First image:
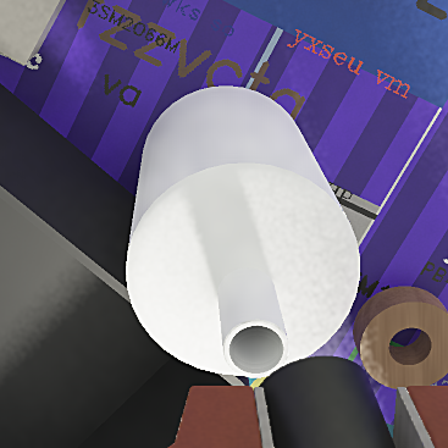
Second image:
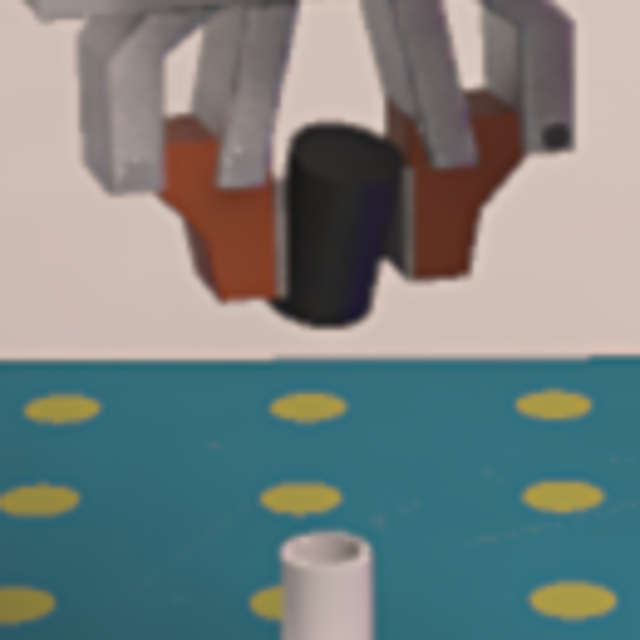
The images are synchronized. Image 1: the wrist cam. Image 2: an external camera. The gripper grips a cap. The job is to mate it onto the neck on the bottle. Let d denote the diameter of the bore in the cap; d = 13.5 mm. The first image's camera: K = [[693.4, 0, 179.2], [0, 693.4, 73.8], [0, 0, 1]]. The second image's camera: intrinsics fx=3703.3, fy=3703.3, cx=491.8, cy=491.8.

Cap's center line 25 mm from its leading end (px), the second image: (346, 152)

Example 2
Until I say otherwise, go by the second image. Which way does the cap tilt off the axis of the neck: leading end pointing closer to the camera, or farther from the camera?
Farther

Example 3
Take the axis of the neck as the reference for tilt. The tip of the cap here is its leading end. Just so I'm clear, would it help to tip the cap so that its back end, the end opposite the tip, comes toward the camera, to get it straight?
No
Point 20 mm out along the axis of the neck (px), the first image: (269, 425)
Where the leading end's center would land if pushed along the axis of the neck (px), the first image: (278, 274)
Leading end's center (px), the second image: (316, 298)
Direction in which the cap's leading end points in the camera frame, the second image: [-0.20, 0.79, 0.58]
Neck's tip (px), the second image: (326, 549)

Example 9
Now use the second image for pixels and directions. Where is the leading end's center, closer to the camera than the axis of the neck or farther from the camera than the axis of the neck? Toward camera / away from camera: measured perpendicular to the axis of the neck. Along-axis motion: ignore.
Farther

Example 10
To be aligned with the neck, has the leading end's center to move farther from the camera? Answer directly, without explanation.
No
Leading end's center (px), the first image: (310, 393)
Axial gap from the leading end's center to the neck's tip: 33 mm
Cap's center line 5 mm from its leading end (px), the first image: (320, 426)
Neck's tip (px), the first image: (256, 349)
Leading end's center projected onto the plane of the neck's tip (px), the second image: (320, 507)
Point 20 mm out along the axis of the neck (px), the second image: (323, 419)

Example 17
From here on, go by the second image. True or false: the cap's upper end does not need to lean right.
true

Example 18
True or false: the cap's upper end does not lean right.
false
